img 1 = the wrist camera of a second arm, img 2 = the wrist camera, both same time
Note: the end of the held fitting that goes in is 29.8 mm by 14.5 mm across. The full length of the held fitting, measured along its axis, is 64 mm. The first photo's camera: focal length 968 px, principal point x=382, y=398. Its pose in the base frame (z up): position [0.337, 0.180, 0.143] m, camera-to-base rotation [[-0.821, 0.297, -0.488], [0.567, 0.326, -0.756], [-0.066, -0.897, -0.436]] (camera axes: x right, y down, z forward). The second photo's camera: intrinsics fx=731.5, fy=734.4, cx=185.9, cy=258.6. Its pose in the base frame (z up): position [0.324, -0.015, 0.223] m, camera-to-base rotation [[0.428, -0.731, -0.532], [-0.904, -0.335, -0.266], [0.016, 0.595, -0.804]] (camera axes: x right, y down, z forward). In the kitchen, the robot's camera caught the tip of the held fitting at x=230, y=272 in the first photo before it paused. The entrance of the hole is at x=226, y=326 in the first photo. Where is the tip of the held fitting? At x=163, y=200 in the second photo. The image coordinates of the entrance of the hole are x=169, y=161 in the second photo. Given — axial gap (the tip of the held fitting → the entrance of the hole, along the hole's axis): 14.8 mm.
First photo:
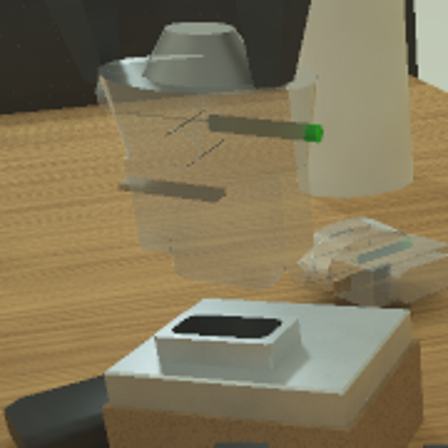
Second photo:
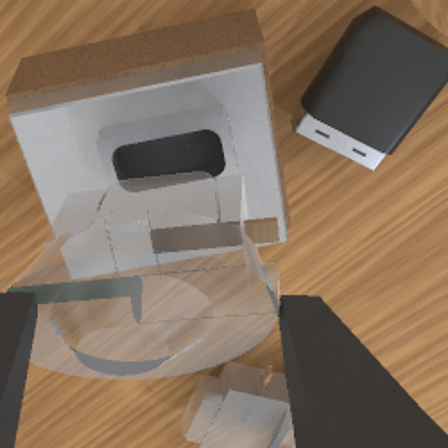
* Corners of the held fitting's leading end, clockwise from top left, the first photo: x=172, y=276, x=197, y=255, x=288, y=268, x=266, y=291
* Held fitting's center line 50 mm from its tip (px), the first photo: x=207, y=88
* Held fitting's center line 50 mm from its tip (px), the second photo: x=134, y=308
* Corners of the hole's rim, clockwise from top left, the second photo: x=108, y=148, x=218, y=126, x=228, y=174, x=122, y=194
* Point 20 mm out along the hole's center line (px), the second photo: x=168, y=200
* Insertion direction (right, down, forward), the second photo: [-0.02, -0.59, 0.80]
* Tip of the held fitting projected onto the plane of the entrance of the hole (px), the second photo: x=164, y=171
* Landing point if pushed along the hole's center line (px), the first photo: x=237, y=323

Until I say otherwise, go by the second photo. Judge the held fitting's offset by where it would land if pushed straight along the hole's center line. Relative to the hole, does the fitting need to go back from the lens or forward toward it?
Forward toward the lens, 3.1 mm.

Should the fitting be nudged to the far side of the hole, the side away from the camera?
No

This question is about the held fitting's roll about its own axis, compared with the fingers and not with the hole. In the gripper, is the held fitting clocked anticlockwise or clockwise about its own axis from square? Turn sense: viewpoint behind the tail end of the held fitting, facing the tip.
Anticlockwise

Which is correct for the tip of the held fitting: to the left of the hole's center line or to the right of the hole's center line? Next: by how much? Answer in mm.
Left, 1.3 mm

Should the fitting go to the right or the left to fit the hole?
It should go to the right.

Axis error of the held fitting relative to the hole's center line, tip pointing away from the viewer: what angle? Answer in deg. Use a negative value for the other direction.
6.1

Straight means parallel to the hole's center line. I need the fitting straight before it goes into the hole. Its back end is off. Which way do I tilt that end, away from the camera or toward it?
Away from the camera.

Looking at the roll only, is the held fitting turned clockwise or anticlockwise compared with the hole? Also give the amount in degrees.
Clockwise, 2.4 deg

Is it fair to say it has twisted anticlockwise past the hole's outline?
No

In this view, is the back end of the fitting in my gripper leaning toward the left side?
Yes

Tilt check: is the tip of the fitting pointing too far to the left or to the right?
right

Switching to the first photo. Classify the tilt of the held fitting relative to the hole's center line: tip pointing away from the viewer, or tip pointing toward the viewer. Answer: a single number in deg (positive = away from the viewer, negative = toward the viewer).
8.8

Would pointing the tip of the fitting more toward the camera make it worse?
No
